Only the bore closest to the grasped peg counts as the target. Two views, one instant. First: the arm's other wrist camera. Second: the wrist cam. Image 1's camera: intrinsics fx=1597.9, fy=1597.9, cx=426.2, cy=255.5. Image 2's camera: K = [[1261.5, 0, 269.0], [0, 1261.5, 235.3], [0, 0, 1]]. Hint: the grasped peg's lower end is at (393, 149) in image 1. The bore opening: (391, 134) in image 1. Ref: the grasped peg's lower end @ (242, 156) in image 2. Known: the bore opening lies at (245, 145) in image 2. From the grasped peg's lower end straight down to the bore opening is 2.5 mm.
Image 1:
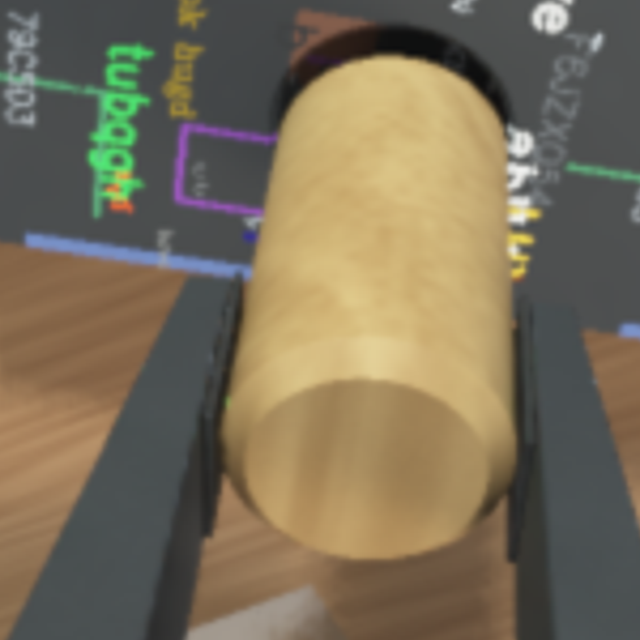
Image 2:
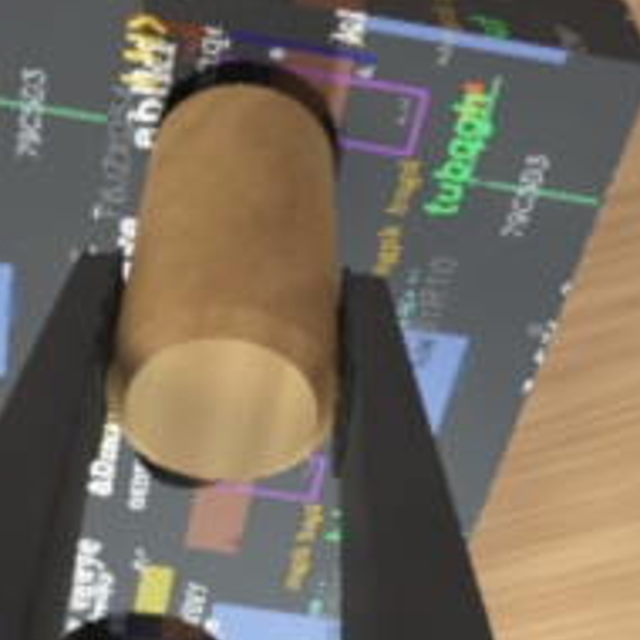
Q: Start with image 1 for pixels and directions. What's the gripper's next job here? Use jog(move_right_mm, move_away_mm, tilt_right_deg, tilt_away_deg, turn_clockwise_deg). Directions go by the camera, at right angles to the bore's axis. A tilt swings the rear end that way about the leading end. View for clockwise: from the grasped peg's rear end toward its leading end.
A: jog(-0.2, 0.0, 1, 0, 0)
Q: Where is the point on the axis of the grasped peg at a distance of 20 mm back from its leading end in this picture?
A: (382, 276)
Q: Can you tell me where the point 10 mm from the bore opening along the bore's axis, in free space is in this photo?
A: (387, 193)
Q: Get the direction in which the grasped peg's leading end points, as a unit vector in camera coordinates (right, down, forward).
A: [0.03, -0.57, 0.82]
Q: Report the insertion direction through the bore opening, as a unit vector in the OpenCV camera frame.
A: [0.02, -0.57, 0.82]
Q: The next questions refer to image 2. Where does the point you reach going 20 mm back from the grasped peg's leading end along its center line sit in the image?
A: (234, 257)
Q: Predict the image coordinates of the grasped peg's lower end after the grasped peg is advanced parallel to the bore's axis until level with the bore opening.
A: (243, 145)
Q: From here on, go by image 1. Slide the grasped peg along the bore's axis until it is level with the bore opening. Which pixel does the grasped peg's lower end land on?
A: (394, 135)
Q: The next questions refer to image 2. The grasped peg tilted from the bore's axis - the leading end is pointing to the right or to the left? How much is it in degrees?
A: 0.5° left
